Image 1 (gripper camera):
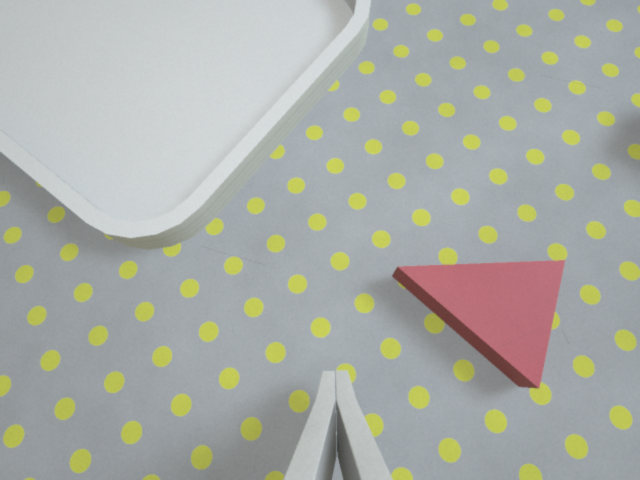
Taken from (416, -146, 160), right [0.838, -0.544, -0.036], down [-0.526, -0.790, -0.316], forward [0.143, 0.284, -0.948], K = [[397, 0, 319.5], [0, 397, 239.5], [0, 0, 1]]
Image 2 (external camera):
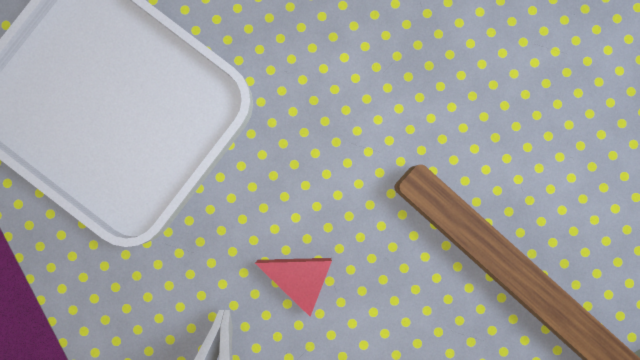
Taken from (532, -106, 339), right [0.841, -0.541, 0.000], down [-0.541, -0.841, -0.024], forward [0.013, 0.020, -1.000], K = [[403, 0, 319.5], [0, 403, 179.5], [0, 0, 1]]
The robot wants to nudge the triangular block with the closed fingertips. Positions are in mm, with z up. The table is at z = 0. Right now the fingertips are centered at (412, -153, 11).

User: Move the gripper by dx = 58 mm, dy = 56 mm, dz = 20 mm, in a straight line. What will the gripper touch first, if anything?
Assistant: Nothing
